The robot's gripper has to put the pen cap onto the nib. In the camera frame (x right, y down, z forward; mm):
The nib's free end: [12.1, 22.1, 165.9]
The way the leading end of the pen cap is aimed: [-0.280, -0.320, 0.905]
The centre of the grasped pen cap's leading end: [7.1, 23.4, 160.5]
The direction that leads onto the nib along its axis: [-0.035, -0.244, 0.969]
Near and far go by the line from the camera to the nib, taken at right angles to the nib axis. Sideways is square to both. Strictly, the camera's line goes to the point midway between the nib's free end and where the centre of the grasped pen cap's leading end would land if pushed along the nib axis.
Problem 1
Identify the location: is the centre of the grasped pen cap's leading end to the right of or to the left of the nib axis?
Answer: left

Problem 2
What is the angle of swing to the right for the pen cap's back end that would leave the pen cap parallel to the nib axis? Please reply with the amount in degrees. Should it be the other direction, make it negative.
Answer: -13

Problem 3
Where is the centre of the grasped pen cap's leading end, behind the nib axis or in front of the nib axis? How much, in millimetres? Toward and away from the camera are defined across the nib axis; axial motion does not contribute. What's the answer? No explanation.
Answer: in front, 1.3 mm

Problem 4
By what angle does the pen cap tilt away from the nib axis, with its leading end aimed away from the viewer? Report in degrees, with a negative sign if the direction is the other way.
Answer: -9
